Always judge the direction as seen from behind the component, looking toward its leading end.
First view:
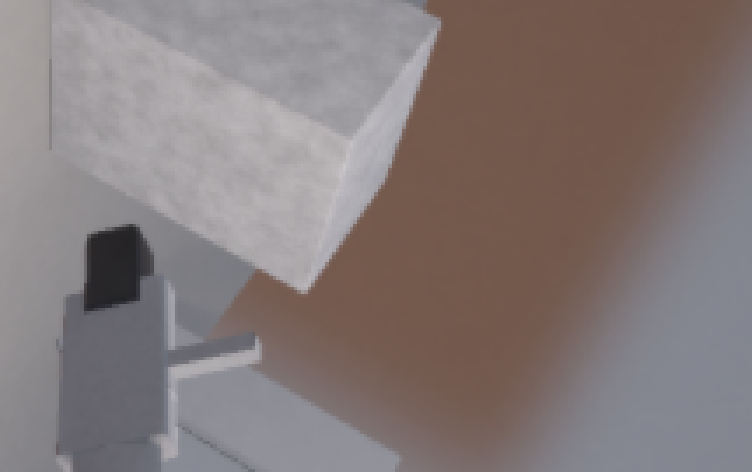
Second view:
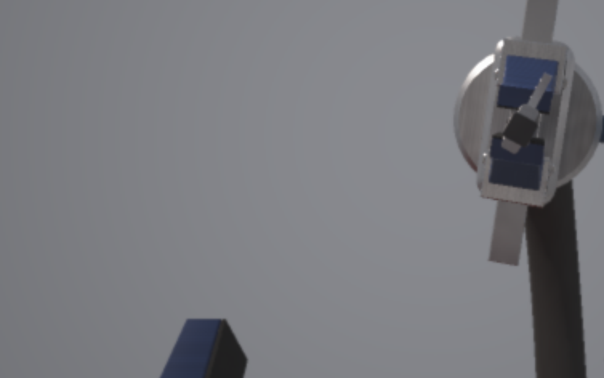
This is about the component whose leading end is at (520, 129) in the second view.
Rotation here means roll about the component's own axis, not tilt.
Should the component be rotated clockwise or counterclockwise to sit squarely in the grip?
clockwise
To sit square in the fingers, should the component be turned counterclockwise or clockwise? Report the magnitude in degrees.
clockwise, 20 degrees
